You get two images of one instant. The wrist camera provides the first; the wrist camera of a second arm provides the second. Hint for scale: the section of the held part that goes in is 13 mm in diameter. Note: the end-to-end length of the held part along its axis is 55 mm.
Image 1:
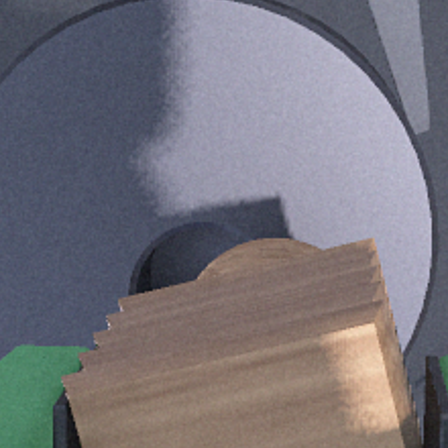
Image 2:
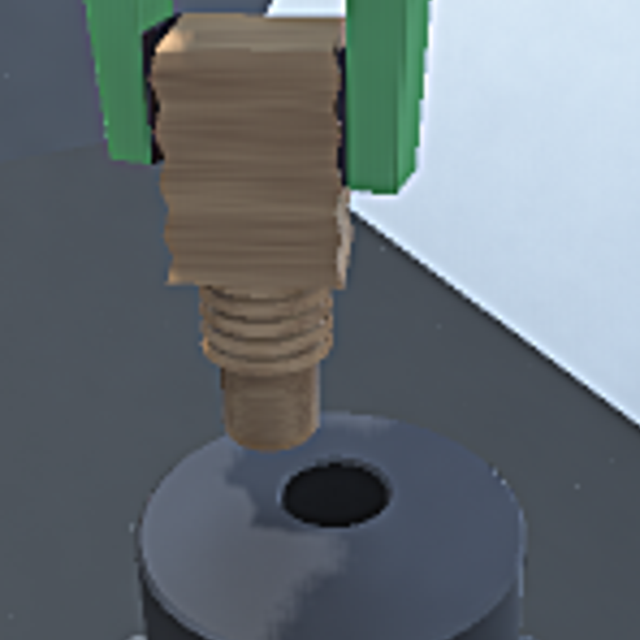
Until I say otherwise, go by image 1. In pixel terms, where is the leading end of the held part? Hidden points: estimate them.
(281, 303)
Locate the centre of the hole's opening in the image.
(204, 297)
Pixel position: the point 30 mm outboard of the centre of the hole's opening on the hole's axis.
(174, 364)
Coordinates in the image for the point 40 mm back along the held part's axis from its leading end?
(261, 410)
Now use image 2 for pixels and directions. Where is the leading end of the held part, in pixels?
(271, 425)
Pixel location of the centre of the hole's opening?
(334, 490)
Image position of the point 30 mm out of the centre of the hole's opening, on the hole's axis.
(331, 301)
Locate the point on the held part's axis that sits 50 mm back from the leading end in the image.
(256, 72)
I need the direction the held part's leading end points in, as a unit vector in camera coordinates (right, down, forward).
[0.01, 0.89, 0.46]
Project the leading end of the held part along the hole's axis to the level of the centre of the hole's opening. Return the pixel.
(274, 485)
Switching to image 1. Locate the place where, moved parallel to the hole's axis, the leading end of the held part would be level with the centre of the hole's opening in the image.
(285, 284)
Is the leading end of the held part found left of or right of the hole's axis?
right
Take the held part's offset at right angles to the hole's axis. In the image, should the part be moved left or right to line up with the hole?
Left
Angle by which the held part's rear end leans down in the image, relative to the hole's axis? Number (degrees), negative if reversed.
0
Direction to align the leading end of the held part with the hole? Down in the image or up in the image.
down
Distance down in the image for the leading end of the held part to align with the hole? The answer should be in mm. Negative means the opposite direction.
1.4
